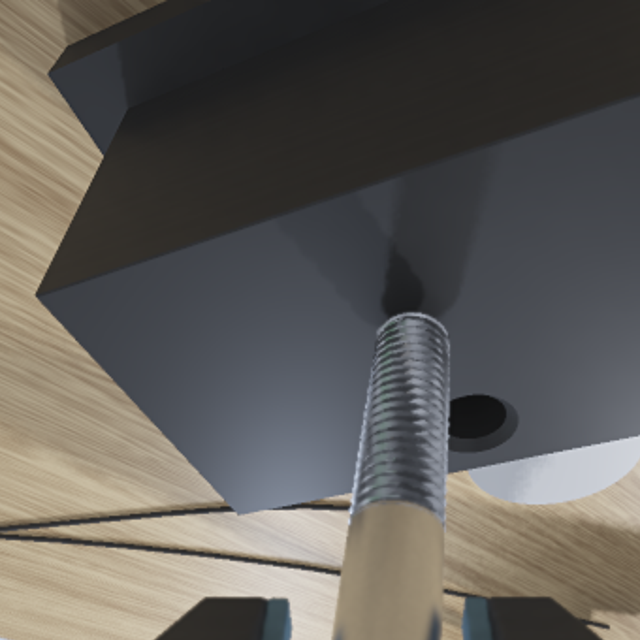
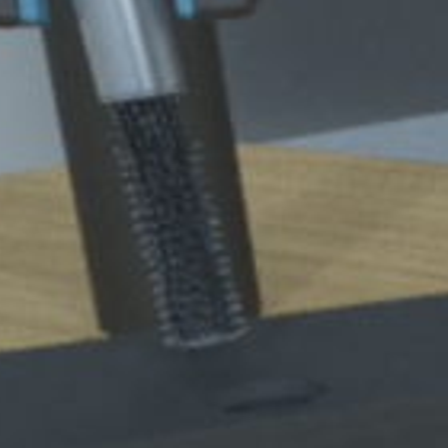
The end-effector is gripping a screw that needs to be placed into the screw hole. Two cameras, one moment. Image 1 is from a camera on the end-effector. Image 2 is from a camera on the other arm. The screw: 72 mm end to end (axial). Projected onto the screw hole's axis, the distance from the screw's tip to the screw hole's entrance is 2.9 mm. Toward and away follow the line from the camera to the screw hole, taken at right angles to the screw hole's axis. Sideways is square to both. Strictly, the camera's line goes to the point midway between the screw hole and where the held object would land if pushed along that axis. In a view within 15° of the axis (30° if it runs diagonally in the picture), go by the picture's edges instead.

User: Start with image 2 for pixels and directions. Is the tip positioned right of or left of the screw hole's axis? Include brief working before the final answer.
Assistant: Tip at (208, 340), screw hole at (266, 395)
Gap along the axis ≈ 2.9 mm
Pushed straight in, it lands at (211, 358)
Its miss has a component of 47.5 px left
Scale that way ≈ 7.38 px/mm
Offset = 47.5 / 7.38 = 6.4 mm
So: left
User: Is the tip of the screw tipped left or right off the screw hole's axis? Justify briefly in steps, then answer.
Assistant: Tip at (208, 340)
30 mm back along its center line: (156, 143)
If it were straight, that would be at (173, 143)
The difference has a component of 17.1 px left
At about 7.43 px/mm, that's 17.1 / 7.43 = 2.3 mm
Its tail end leans asin(2.3 / 30) = 4° that way, so its tip points right
So: right
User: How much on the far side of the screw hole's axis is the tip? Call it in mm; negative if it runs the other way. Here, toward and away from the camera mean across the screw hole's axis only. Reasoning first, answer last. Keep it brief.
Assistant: Image 2: tip at (208, 340), screw hole at (266, 395)
Image 1: tip at (413, 340), screw hole at (473, 425)
Let g be the gap along the axis, d the offset away from image 2's camera, and s the offset to the right in image 2
s ≈ -6.4 mm
In image 2 it looks 9.3 mm out along the axis: 0.97 g + 0.25 d = 9.3
In image 1 it looks -14.6 mm out along the axis: 0.77 g - 0.64 d - 0.03 s = -14.6
Solving: g = 2.8 mm, d = 26.4 mm
So: 26.4
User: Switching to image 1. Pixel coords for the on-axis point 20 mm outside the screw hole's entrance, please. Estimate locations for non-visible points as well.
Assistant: (484, 513)
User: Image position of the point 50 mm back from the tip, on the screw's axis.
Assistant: (387, 627)
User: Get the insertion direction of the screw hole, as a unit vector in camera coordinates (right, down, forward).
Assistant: [0.01, -0.79, 0.62]
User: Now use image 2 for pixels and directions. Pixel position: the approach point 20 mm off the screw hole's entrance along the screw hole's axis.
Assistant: (242, 257)
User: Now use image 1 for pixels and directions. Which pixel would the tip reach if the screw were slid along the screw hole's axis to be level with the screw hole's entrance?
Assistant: (412, 328)
